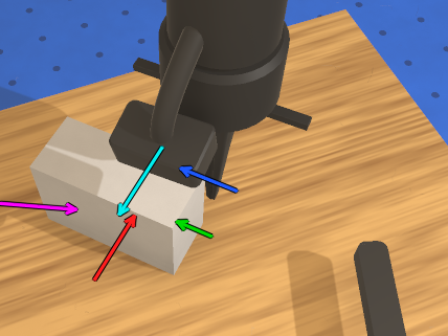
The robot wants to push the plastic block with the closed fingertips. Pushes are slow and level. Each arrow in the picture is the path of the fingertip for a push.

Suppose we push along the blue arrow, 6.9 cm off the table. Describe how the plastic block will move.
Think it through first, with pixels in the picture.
The push goes from (236, 190) to (181, 168).
In the picture, it goes mostly left.
The center of mass is at (121, 197). Projected to the push's height, it's at (117, 174).
The push's line passes above the center of mass.
Pushing left, above the center of mass, turns it counterclockwise.
Answer: It slides, and turns counterclockwise by about 5° (seen from above).
